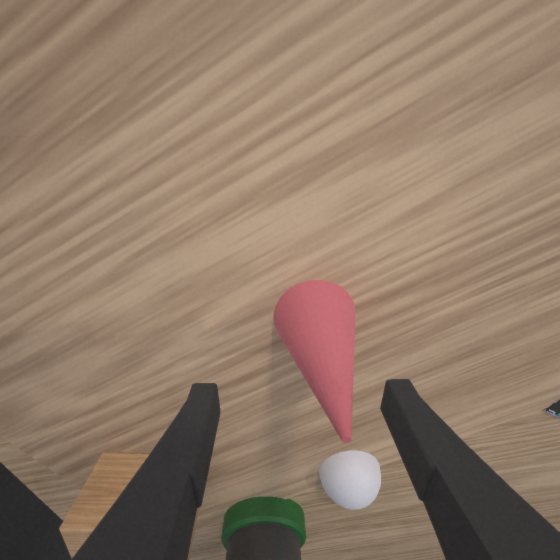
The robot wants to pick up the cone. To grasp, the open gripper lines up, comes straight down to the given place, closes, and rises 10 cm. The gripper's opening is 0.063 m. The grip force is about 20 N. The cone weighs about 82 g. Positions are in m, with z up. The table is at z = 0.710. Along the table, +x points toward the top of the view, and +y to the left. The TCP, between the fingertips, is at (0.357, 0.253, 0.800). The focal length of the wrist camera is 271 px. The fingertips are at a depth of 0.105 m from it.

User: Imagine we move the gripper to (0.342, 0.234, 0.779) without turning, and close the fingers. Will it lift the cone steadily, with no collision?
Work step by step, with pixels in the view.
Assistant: Open fingertips: (268, 384) and (399, 381)
Their height above the table: 0.069 m
Way in: clear.
The fingers overlap it by 0.024 m from their tips.
Width at the pads: 0.017 m
Once gripped, the pads press on it about 15° from head-on.
Weight: about 82 g
Center of mass: (319, 338), 0.004 m horizontally from the middle of where it's gripped
The pads can hold that.
Answer: Yes.

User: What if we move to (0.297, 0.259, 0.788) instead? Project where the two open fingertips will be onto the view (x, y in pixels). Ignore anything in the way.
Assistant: (222, 465) and (344, 462)

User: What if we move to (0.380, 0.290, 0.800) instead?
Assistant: (104, 350) and (286, 347)

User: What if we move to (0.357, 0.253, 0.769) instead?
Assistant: (230, 347) and (359, 345)

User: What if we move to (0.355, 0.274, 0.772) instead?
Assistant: (184, 354) and (315, 351)
